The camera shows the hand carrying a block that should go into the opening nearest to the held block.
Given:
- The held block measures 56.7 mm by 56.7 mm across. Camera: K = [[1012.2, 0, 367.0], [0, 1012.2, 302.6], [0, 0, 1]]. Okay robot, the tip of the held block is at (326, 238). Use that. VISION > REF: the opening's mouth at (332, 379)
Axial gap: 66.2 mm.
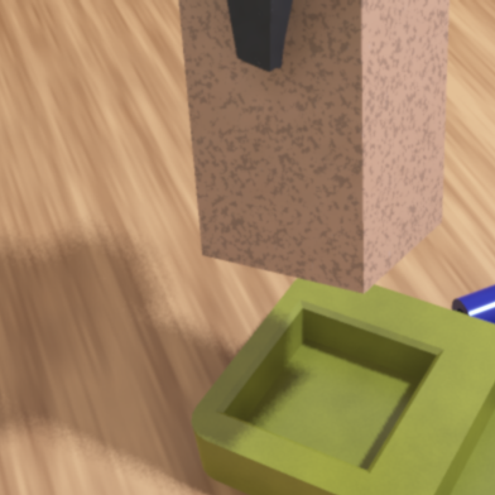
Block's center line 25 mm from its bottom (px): (324, 164)
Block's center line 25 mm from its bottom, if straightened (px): (321, 176)
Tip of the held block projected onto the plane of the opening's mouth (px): (336, 372)
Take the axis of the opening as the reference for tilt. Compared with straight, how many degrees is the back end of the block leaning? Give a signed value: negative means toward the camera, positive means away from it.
+17°
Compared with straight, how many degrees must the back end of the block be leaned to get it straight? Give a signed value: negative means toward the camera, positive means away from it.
-17°
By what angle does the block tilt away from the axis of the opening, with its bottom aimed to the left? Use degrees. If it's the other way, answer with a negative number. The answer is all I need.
3
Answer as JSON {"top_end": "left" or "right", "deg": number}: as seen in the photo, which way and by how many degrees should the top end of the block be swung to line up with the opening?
{"top_end": "left", "deg": 3}
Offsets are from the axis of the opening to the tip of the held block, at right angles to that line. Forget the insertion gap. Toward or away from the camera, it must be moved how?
Toward the camera
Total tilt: 17 degrees
